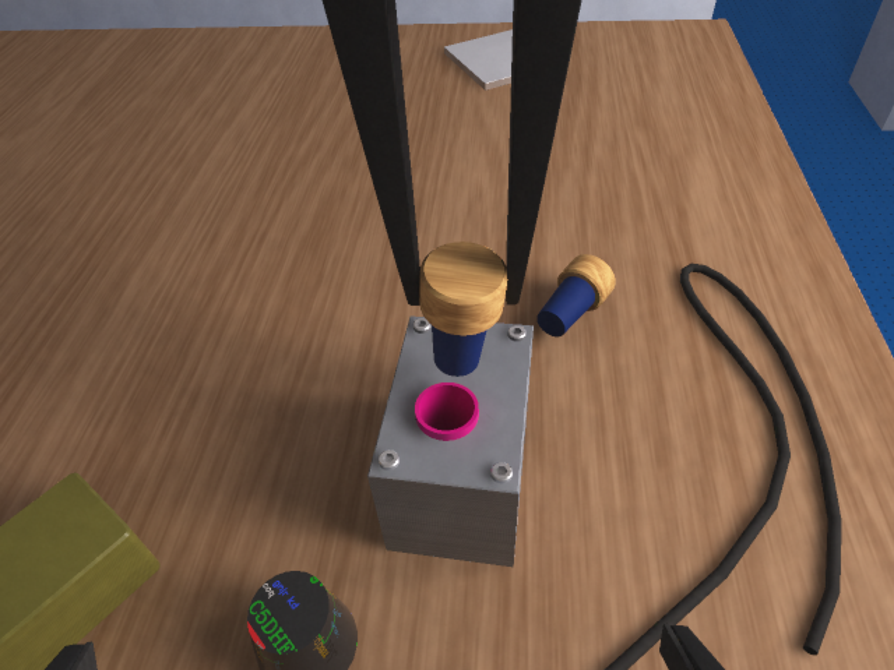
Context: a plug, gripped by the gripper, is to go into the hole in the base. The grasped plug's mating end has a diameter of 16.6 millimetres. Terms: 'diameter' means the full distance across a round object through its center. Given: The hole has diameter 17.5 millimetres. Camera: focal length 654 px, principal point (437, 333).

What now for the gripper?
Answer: Tilt the plug's top 5° left and 4° away from the camera, pivoting on its leading end. Move the plug 4.0 mm left and 9.6 mm towards the camera. Then slide it straight in.
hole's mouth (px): (446, 407)
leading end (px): (456, 357)
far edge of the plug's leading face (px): (455, 340)
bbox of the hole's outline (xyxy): [418, 385, 474, 430]
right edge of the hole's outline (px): (474, 405)
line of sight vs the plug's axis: 37°
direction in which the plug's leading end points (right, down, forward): [-0.03, 0.63, 0.78]
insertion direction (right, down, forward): [0.05, 0.68, 0.73]
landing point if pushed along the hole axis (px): (457, 382)
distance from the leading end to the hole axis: 10.4 mm
